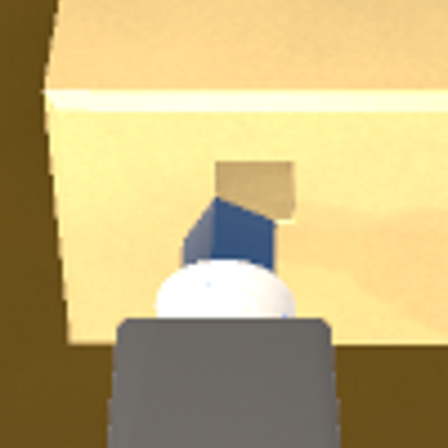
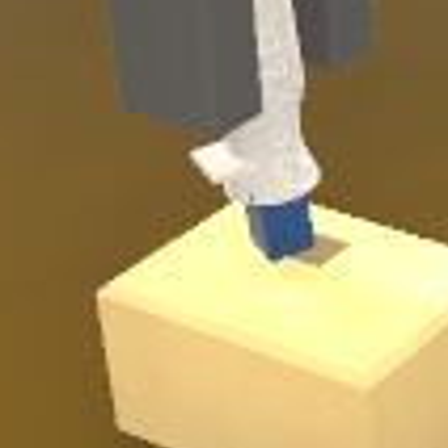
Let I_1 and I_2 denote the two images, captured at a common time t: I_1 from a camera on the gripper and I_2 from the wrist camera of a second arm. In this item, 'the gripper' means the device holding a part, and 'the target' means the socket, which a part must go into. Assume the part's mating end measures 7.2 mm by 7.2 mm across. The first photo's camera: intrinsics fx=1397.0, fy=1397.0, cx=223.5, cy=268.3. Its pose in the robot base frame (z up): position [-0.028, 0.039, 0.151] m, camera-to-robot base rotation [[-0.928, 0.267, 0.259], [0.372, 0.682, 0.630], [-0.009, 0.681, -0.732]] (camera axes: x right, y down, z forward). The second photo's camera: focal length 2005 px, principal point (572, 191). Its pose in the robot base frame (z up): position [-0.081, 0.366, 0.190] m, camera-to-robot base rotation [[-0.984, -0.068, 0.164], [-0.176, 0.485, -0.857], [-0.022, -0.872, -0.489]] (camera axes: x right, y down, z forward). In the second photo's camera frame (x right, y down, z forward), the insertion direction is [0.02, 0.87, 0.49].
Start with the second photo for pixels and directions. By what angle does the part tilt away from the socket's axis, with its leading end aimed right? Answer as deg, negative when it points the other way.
3.6

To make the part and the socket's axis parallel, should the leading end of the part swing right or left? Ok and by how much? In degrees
3.6° left

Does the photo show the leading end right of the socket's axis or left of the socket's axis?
Left

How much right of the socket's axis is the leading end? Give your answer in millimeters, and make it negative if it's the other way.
-4.4

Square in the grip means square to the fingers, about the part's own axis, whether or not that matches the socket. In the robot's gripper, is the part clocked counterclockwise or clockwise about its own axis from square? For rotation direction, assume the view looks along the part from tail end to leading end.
Clockwise

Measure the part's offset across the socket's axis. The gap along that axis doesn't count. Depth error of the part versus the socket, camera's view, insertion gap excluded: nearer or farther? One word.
nearer

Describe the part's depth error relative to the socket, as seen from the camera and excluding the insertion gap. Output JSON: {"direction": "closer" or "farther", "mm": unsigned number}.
{"direction": "closer", "mm": 0.9}

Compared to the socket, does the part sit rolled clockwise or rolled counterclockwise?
Clockwise

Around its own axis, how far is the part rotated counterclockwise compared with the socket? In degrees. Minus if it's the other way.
-27.9

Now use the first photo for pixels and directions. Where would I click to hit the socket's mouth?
(255, 191)

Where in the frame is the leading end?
(229, 228)

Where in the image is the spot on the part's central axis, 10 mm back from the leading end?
(226, 300)

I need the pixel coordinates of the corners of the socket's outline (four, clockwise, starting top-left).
(217, 162), (294, 162), (292, 220), (217, 220)

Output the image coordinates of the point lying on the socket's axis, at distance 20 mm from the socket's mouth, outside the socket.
(257, 331)

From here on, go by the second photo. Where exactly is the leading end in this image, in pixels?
(283, 245)

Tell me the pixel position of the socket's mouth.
(314, 248)

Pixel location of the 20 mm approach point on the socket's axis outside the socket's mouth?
(302, 128)

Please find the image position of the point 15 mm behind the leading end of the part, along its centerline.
(267, 157)

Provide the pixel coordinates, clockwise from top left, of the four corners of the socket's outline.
(277, 253), (310, 230), (351, 243), (318, 266)

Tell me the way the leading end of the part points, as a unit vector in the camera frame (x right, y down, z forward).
[0.08, 0.85, 0.52]

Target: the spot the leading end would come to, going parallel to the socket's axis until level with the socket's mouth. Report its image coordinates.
(284, 254)

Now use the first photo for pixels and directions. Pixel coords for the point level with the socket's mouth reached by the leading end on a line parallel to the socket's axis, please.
(229, 218)
